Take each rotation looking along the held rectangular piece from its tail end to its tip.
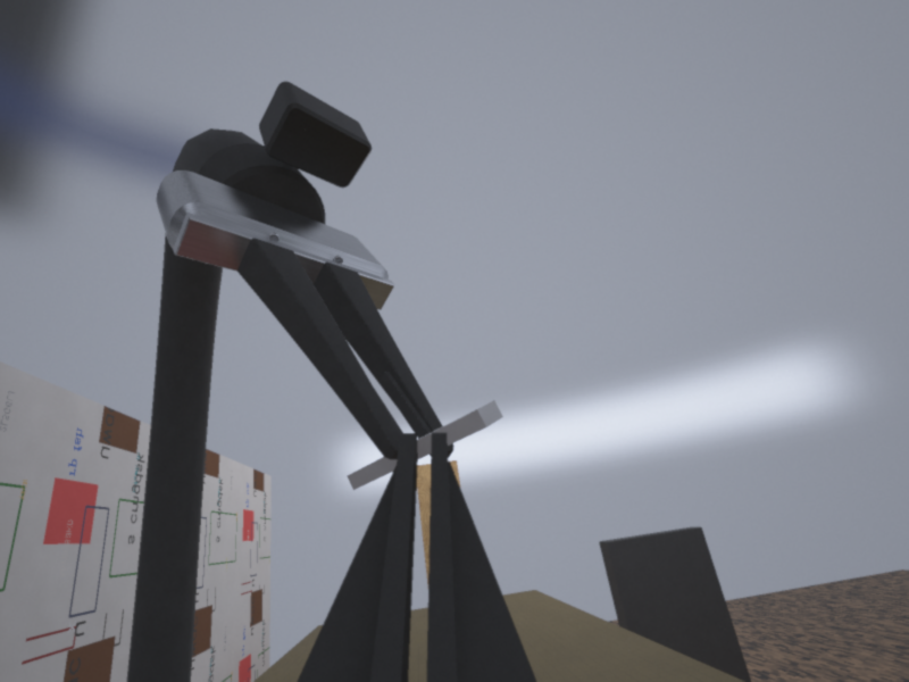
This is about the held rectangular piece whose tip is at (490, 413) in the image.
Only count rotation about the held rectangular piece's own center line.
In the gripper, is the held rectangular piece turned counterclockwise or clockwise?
Clockwise
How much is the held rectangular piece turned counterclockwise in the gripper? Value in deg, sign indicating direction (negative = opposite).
-21
